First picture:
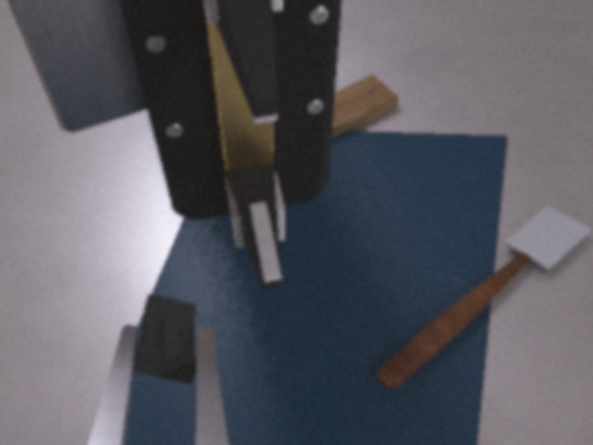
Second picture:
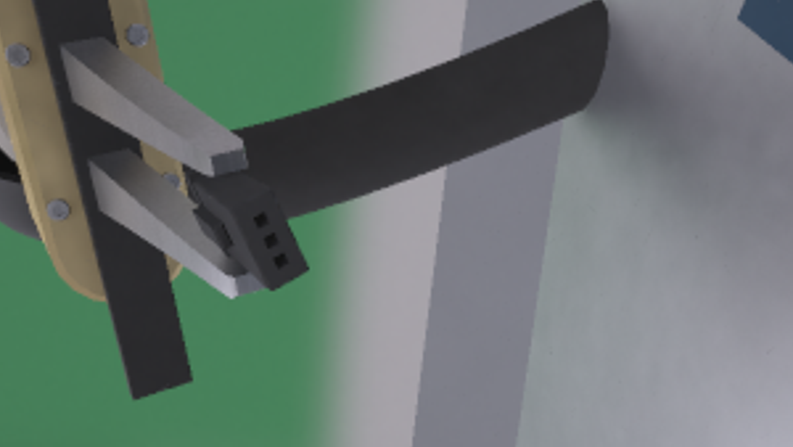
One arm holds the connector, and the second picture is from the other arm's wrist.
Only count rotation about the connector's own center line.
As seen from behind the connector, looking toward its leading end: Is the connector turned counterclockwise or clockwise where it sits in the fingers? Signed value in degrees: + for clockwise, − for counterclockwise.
15
